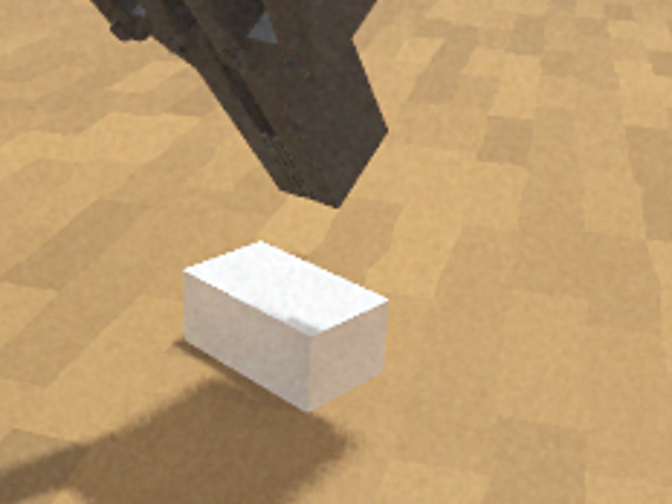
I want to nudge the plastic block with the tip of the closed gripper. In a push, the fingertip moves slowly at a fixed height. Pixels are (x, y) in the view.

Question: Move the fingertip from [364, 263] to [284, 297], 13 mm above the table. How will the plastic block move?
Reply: It slides, and turns counterclockwise by about 5° (seen from above).
